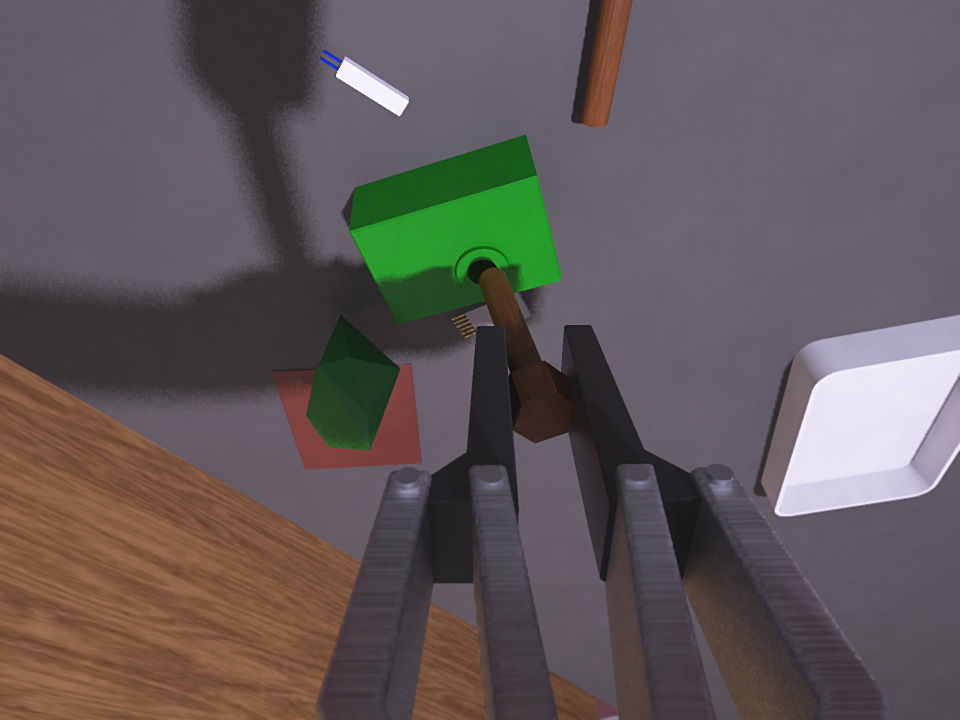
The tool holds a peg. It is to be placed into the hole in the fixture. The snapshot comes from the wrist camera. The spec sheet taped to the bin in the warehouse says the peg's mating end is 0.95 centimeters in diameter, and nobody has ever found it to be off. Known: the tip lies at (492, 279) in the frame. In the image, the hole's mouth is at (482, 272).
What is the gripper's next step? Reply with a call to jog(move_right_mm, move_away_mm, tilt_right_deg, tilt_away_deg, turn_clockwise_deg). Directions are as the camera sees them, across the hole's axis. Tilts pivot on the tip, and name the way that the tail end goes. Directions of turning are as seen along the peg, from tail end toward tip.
jog(-3.2, 6.9, -7, 6, 0)
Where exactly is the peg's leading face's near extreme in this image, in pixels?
(491, 267)
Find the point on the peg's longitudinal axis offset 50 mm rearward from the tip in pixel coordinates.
(528, 373)
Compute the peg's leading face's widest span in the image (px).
28 px
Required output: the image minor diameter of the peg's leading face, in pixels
23 px
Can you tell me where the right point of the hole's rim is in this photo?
(497, 270)
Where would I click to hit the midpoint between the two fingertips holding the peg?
(532, 360)
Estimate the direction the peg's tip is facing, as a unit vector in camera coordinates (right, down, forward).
[-0.18, -0.62, 0.77]
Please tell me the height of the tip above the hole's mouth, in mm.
14.0 mm
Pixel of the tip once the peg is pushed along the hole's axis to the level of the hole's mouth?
(489, 255)
